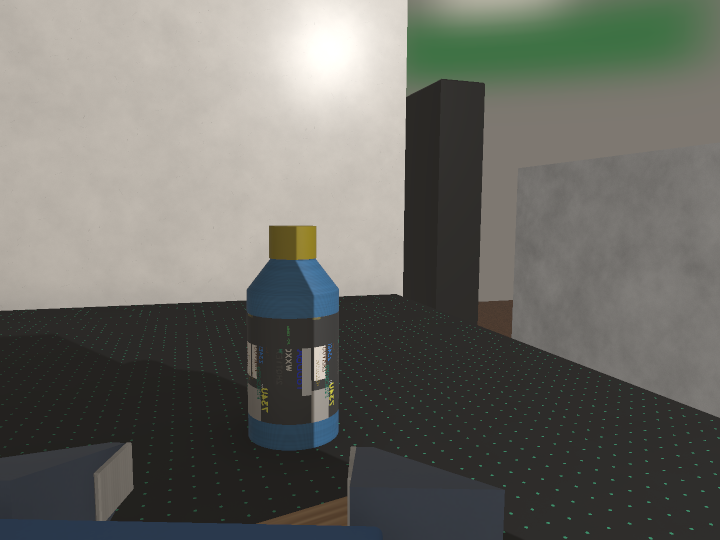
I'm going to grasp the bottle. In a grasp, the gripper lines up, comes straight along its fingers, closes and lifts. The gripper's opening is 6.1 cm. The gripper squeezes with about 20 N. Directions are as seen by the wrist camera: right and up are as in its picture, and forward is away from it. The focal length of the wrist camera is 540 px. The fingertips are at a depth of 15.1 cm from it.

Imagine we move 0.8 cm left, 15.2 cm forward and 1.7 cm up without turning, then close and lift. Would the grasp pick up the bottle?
No

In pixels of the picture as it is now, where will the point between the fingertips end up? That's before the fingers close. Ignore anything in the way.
(286, 337)
